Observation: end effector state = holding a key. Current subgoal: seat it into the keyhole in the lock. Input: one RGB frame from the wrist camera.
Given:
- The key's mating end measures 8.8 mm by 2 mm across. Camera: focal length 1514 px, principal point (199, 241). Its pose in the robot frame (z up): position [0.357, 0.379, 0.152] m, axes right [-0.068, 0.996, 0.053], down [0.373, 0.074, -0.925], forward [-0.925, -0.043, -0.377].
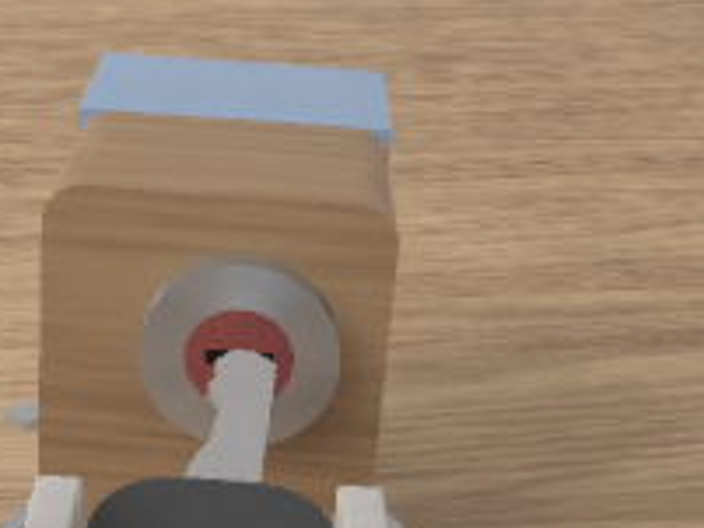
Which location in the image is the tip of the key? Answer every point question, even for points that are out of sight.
(243, 357)
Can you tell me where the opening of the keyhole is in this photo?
(238, 359)
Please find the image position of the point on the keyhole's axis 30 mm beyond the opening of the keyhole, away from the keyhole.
(227, 473)
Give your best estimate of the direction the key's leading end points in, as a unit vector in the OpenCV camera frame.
[0.11, -0.42, 0.90]
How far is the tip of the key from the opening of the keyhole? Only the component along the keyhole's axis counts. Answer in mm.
5.6 mm
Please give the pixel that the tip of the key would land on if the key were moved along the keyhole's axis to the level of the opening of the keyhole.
(245, 338)
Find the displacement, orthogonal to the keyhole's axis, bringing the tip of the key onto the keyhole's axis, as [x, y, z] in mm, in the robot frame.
[0.0, -0.7, -3.1]
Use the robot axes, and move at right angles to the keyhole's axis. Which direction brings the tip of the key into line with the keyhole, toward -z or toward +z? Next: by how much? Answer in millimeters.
3.1 mm -z
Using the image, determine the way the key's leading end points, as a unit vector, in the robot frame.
[-1.00, 0.04, 0.06]
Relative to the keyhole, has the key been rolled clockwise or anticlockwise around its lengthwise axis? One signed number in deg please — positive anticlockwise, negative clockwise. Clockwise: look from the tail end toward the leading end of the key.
+1.6
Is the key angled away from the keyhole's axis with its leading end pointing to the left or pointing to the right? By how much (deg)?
2.4° right
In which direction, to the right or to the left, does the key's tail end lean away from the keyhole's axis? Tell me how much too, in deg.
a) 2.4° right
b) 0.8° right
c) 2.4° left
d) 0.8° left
c
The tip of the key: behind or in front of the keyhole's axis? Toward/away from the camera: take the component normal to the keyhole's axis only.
in front
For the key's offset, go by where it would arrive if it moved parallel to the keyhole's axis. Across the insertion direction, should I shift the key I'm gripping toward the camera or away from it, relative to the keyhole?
I should shift it away from the camera.
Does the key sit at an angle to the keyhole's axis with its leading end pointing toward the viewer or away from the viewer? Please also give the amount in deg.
3.5° toward
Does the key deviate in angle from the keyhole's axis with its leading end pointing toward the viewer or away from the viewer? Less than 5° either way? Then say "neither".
neither
